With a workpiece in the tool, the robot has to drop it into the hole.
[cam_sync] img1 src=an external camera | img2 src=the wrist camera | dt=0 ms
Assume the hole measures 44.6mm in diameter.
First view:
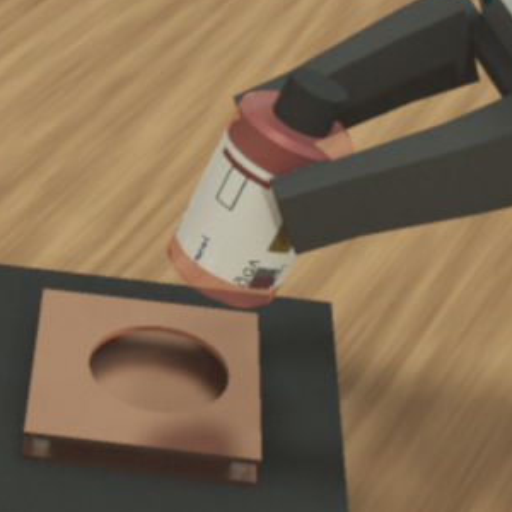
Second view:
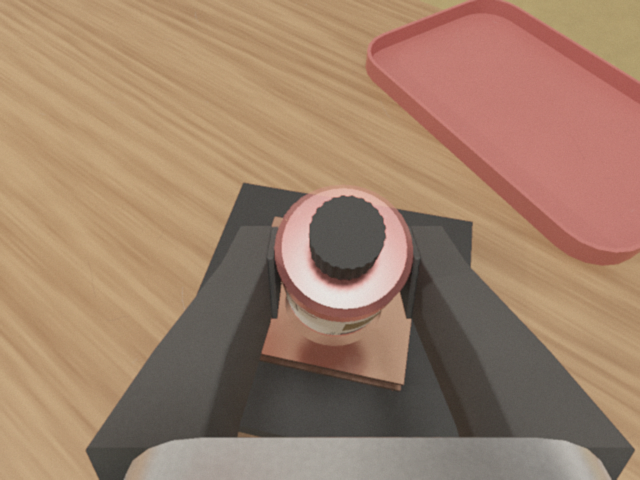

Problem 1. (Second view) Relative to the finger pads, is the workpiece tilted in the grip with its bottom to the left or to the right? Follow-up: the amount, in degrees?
1 deg left
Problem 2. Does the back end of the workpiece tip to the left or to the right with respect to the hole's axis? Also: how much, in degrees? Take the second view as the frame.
2 deg right
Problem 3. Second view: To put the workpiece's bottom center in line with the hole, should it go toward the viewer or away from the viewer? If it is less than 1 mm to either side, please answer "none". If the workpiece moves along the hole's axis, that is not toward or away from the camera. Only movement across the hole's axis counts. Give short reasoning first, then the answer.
The second view: bottom at (335, 288), hole at (333, 299)
The first view: bottom at (218, 274), hole at (159, 367)
Let g be the gap along the axis, d the offset away from the second view's camera, and s the offset to the right in the second view
s ≈ 0.3 mm
In the second view it looks 4.0 mm out along the axis: 0.44 g + 0.9 d = 4.0
In the first view it looks 30.9 mm out along the axis: 0.8 g - 0.13 d + 0.59 s = 30.9
Solving: g = 36.2 mm, d = -13.3 mm
So: Away
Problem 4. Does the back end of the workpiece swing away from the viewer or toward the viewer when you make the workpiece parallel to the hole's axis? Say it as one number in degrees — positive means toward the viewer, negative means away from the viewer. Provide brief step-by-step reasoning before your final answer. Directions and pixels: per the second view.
If it were straight, the workpiece would be seen about 28° from end-on
It's seen about 11° from end-on
Its back end leans 28 - 11 = 17° toward the viewer, so its bottom points away from the viewer
So: -17
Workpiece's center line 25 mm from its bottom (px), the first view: (254, 207)
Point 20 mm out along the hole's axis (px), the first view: (167, 317)
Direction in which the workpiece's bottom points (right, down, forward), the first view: [-0.34, 0.75, 0.57]
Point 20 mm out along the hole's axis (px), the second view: (334, 277)
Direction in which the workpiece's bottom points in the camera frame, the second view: [-0.01, 0.29, 0.96]
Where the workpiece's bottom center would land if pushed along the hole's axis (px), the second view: (333, 326)
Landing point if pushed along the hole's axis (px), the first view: (201, 368)
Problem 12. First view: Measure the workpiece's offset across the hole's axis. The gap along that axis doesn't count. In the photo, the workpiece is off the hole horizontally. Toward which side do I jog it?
The left side
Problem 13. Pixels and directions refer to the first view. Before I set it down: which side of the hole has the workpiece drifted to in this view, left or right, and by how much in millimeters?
Right, 13.1 millimeters
